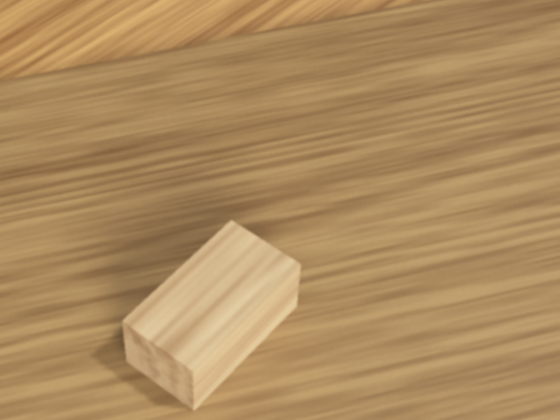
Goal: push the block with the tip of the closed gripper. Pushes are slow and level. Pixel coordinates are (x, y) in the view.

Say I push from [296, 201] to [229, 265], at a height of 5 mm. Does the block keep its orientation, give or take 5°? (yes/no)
no
